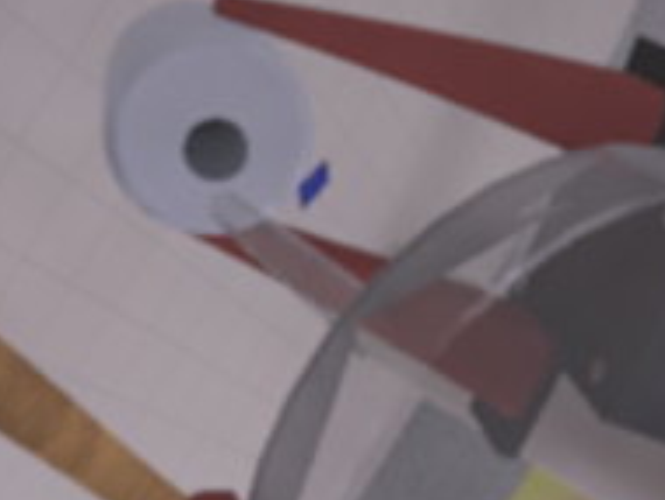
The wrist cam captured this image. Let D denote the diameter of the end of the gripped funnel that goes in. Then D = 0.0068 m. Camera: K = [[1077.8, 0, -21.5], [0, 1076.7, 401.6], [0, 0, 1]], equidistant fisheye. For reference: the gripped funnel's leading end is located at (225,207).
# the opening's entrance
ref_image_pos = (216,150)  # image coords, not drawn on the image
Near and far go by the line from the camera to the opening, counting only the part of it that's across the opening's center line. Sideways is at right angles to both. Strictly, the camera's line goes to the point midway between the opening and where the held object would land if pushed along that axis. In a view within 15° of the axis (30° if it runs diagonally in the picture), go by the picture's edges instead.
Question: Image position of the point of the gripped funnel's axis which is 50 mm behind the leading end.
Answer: (376,331)
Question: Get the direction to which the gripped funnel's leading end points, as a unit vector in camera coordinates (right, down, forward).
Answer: [-0.14, -0.44, 0.89]
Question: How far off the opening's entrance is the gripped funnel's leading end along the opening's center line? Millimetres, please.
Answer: 18.7 mm
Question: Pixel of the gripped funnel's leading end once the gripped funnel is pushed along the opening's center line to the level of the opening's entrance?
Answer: (214,173)
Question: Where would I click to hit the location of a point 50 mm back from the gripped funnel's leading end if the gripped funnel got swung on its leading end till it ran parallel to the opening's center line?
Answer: (268,345)
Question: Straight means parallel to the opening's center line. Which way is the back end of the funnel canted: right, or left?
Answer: It's canted right.
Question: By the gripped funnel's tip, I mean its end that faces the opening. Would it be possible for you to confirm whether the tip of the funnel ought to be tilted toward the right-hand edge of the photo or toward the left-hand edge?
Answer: It ought to be tilted toward the right-hand edge.
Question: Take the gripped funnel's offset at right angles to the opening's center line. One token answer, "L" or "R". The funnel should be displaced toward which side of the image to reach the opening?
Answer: R
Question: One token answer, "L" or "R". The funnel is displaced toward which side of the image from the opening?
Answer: L
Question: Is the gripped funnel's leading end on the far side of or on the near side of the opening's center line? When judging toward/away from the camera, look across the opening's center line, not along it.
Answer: far side
